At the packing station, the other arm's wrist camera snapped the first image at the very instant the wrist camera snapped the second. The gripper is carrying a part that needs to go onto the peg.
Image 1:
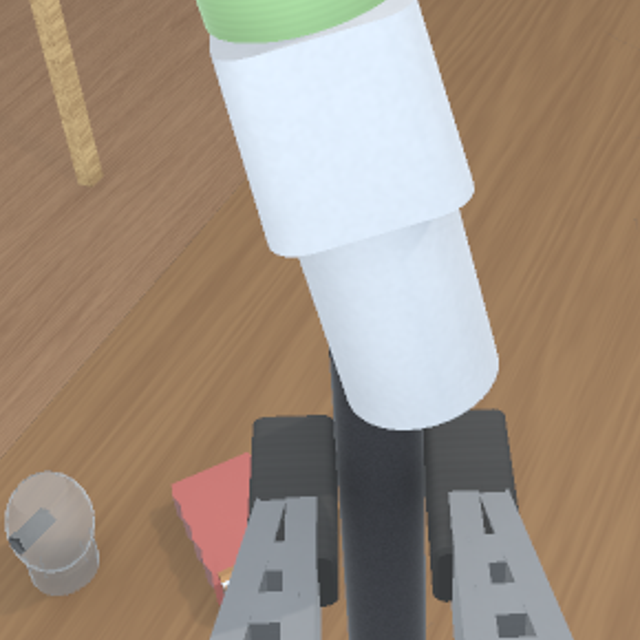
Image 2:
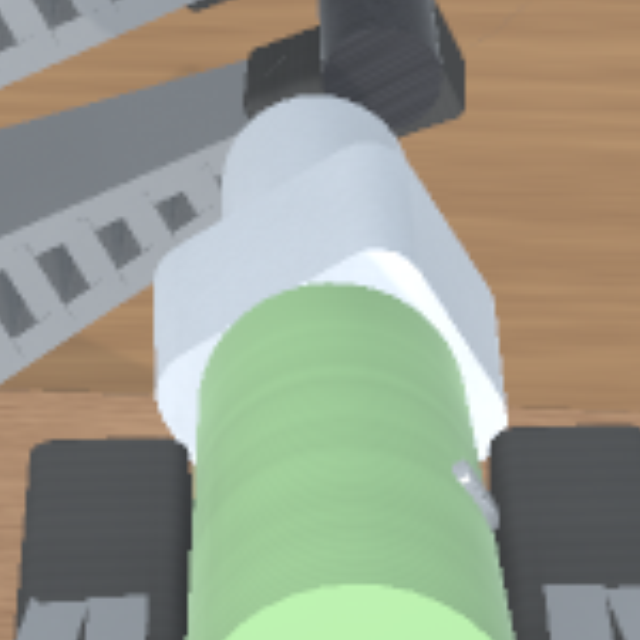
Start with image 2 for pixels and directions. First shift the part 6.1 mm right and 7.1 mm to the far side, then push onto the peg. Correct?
No. That move goes the wrong way. Swing the part's back end 14° to the far side, pivoting on its leading end. Shift the part 6.1 mm right and 7.1 mm to the near side. Then push it straight on.
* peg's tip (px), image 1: (375, 348)
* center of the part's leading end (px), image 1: (422, 376)
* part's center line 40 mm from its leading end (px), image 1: (312, 15)
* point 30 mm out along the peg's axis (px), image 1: (366, 112)
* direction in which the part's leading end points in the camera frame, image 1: [0.25, 0.85, 0.45]
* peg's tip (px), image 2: (382, 79)
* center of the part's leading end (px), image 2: (315, 183)
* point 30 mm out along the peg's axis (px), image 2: (404, 301)
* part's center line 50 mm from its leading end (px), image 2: (336, 464)
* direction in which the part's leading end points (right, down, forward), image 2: [0.00, -0.21, 0.98]
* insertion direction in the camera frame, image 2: [0.00, -0.44, 0.90]
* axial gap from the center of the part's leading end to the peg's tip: 4.0 mm
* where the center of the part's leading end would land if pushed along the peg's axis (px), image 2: (314, 156)
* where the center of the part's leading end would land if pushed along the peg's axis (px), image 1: (422, 404)
